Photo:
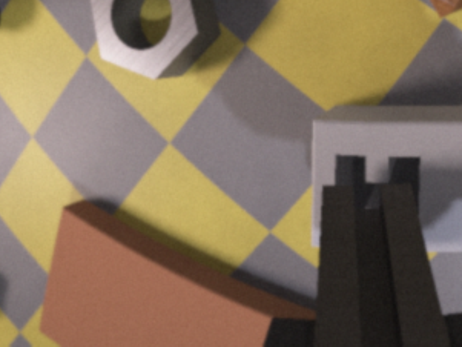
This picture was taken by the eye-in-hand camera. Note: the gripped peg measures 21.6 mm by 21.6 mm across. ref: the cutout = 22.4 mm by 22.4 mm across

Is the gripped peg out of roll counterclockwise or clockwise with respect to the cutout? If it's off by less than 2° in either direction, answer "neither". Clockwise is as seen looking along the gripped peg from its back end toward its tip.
neither

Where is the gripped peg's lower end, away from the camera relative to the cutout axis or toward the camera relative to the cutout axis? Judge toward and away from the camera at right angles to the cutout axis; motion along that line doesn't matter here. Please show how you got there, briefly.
Tip at (365, 219), cutout at (376, 195)
Gap along the axis ≈ 7.1 mm
Pushed straight in, it lands at (369, 210)
Its miss has a component of 16.9 px away from the camera
Scale that way ≈ 3.43 px/mm
Offset = 16.9 / 3.43 = 4.9 mm
Final answer: Away

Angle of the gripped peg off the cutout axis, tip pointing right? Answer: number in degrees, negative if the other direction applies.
-15

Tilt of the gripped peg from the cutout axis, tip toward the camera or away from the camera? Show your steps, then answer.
Tip at (365, 219)
30 mm back along its center line: (372, 297)
If it were straight, that would be at (346, 264)
The difference has a component of 26.3 px away from the camera
At about 4.1 px/mm, that's 26.3 / 4.1 = 6.4 mm
Its back end leans asin(6.4 / 30) = 12° that way, so its tip points toward the camera
Final answer: Toward

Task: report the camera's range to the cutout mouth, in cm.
14.8 cm

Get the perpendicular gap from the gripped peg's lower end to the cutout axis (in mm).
4.9 mm
